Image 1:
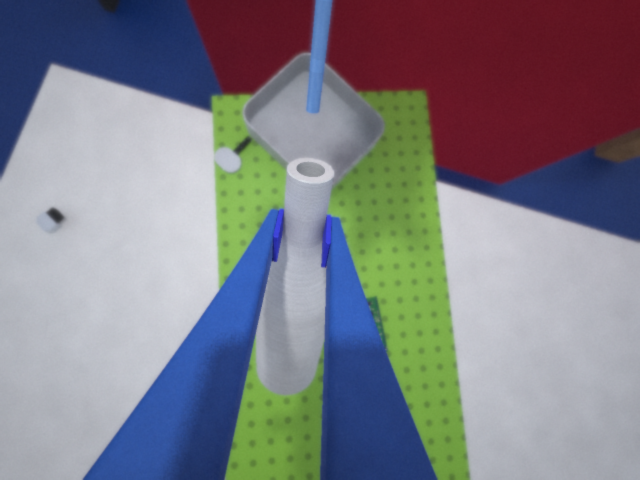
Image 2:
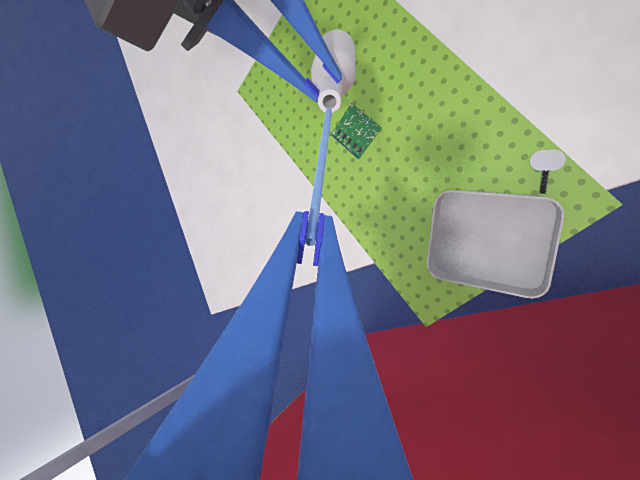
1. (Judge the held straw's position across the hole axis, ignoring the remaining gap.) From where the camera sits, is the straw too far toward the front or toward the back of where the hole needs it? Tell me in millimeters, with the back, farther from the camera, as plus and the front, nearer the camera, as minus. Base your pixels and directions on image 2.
-1.8 mm
